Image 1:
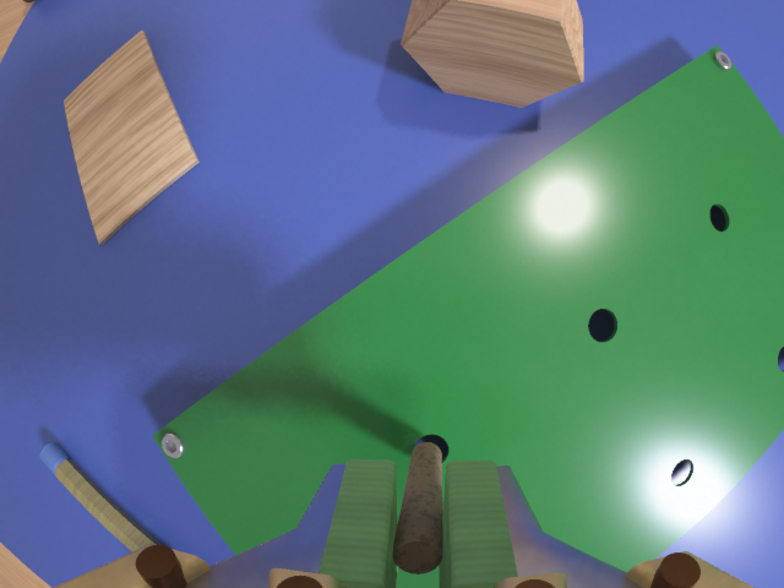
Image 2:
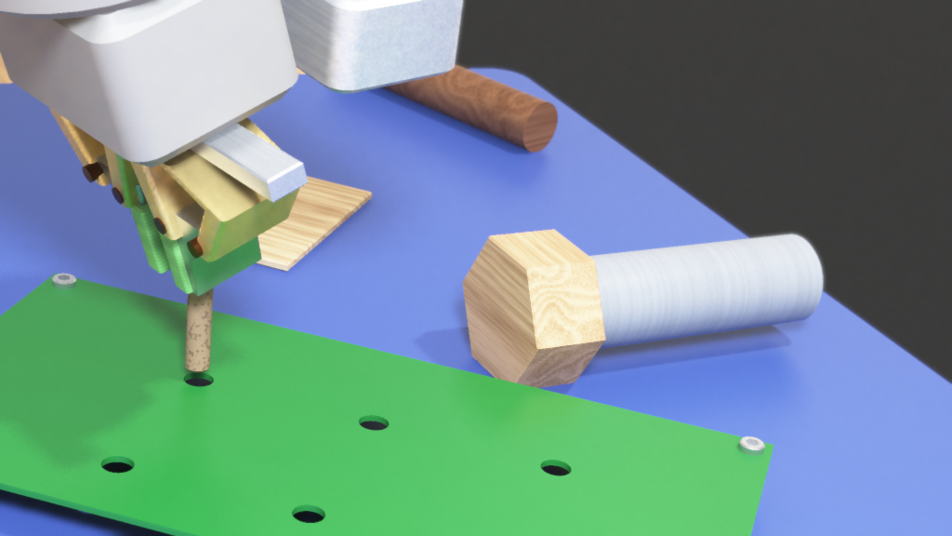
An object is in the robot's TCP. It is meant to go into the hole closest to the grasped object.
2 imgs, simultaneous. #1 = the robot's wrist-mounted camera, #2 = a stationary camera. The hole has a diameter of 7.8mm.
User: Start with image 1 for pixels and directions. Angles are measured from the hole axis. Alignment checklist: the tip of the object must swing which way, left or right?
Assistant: left
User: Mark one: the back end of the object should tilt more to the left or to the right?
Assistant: right
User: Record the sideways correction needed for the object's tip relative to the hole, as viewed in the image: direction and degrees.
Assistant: Left, 2°
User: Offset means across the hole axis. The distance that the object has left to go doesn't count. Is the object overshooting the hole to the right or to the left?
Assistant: left
